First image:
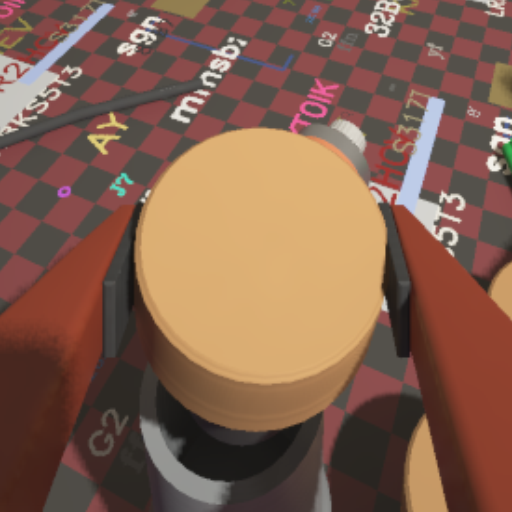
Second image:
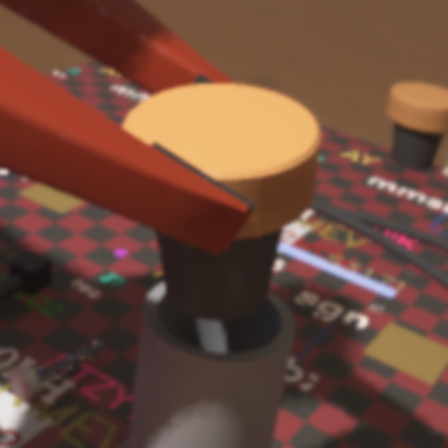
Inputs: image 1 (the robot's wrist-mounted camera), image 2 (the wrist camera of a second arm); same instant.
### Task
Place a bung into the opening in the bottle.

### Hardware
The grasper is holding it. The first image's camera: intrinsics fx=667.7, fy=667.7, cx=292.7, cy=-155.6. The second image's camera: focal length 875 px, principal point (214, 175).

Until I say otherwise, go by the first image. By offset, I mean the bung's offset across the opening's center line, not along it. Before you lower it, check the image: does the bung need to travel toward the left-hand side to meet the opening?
Yes

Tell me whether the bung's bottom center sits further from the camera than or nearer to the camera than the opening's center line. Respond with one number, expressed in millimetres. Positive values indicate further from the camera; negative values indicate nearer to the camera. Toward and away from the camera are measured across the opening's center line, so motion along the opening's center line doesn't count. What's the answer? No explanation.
-1.8

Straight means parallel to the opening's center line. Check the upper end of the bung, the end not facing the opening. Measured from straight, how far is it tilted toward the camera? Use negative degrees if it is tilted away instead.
5°

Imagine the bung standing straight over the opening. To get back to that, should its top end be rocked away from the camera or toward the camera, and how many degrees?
Away from the camera, 5 degrees.
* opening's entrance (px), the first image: (233, 385)
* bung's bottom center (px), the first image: (243, 366)
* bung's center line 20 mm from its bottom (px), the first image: (252, 311)
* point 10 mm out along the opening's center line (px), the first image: (231, 356)
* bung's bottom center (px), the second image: (216, 287)
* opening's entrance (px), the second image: (219, 314)
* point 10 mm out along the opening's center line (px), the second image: (224, 280)
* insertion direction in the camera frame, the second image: [-0.12, 0.90, 0.42]
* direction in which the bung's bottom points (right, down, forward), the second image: [-0.03, 0.86, 0.51]
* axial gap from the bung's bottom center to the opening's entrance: 9.4 mm
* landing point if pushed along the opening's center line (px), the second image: (212, 318)
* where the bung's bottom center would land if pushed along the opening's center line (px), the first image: (244, 393)
